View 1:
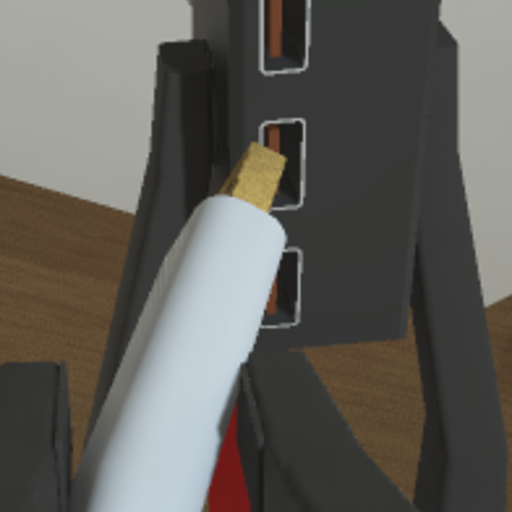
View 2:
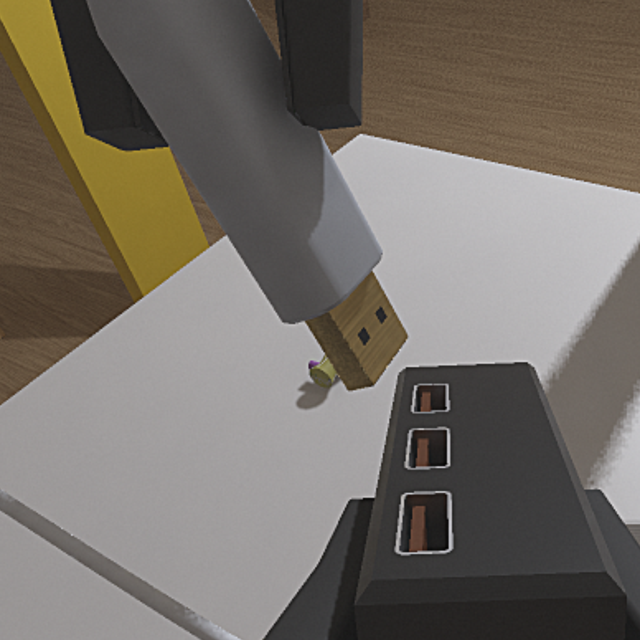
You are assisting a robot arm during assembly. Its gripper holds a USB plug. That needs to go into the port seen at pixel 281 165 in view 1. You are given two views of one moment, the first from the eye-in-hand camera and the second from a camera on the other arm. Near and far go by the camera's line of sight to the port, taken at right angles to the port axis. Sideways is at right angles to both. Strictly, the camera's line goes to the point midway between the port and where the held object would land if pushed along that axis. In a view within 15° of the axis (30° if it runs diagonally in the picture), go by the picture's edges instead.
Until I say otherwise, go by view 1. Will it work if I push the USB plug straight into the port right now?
Not yet. Swing the USB plug's rear end 25 degrees right, pivoting on its leading end. Turn it 25 degrees counterclockwise, as seen from its rear end. Shift the USB plug 4.5 mm right and 6.4 mm to the far side. Then slide it straight in.
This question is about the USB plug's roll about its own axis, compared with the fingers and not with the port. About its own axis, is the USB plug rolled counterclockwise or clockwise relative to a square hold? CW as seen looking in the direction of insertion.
Clockwise
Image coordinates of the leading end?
[248, 181]
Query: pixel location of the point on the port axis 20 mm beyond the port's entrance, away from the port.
[317, 256]
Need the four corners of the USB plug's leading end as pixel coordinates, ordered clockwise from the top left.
[252, 139], [288, 157], [244, 221], [211, 204]
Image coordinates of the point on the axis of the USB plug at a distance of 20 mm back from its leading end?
[204, 302]
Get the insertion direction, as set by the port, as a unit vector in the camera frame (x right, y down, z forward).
[-0.04, -0.56, 0.83]
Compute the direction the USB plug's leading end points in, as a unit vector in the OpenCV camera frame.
[0.34, -0.66, 0.67]
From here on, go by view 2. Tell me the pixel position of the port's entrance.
[428, 447]
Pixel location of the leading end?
[379, 363]
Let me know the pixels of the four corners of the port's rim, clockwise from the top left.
[411, 430], [446, 428], [447, 466], [407, 468]
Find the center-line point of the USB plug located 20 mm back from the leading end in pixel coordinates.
[303, 232]
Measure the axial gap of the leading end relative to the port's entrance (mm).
10.5
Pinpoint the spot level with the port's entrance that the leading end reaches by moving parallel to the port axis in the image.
[385, 435]
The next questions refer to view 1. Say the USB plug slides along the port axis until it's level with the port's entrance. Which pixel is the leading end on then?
[233, 137]
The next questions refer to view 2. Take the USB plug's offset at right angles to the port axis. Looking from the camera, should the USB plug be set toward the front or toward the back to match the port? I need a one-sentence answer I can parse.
It should be set toward the front.
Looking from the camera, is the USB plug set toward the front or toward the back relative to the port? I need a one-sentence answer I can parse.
It is set toward the back.
